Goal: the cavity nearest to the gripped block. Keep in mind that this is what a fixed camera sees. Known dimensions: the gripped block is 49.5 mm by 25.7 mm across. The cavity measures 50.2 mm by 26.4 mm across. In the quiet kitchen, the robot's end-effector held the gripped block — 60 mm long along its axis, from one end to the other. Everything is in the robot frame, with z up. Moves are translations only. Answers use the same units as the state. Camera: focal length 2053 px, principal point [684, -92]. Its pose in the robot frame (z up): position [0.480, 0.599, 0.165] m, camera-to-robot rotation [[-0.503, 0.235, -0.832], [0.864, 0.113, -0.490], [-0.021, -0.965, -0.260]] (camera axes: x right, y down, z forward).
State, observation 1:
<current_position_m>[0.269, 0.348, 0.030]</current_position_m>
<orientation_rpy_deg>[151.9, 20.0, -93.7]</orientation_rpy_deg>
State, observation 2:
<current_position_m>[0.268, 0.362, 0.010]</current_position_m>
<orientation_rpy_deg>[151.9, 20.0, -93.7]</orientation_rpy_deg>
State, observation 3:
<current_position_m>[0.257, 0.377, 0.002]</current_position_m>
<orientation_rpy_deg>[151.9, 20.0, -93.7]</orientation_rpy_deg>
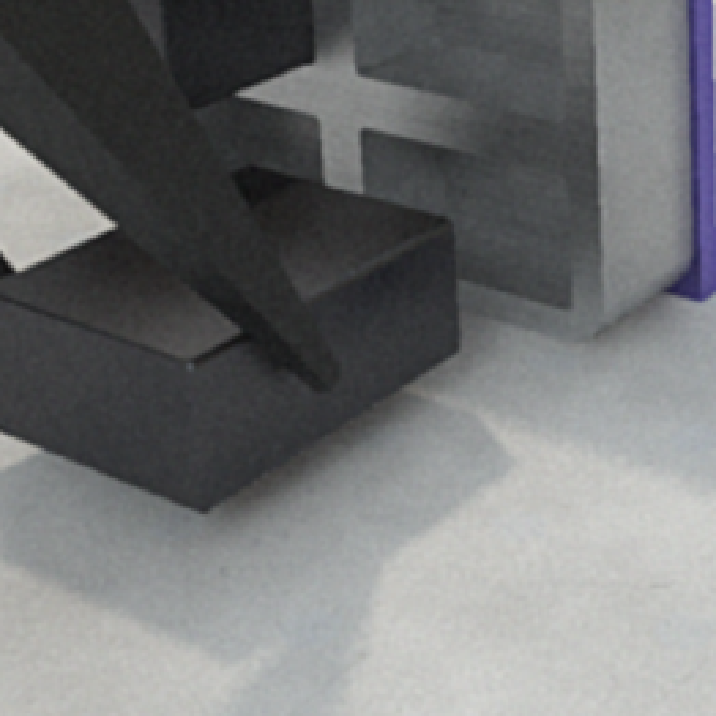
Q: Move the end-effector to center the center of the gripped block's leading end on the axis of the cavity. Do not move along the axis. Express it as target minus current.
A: [0.000, 0.005, 0.000]
